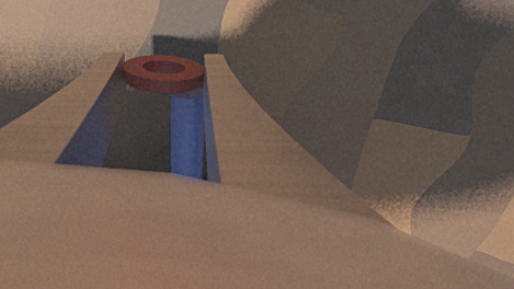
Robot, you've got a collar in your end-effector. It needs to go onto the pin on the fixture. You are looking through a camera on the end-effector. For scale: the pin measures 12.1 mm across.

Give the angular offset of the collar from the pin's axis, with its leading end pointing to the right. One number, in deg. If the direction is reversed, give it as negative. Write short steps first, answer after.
Leading end at (163, 79)
10 mm back along its center line: (165, 49)
If it were straight, that would be at (163, 49)
The difference has a component of 1.7 px to the right
At about 3.19 px/mm, that's 1.7 / 3.19 = 0.5 mm
Its rear end leans asin(0.5 / 10) = 3° that way, so its leading end points to the left
Answer: -3
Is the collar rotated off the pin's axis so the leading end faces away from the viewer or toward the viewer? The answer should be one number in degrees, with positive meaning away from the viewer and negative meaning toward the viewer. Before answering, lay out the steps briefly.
If it were straight, the collar would be seen about 69° from end-on
It's seen about 71° from end-on
Its rear end leans 71 - 69 = 2° away from the viewer, so its leading end points toward the viewer
Answer: -2
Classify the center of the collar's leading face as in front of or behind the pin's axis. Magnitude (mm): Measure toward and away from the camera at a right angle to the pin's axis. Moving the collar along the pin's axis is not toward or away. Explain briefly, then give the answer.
Leading end at (163, 79), pin at (187, 92)
Gap along the axis ≈ 8.6 mm
Pushed straight on, it lands at (163, 103)
Its miss has a component of 11.3 px toward the viewer
Scale that way ≈ 1.18 px/mm
Offset = 11.3 / 1.18 = 9.6 mm
Answer: in front, 9.6 mm
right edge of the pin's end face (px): (204, 92)
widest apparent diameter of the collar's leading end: 81 px
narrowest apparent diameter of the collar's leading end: 27 px
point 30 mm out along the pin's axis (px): (189, 8)
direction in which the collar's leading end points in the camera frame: [-0.09, 0.94, 0.34]
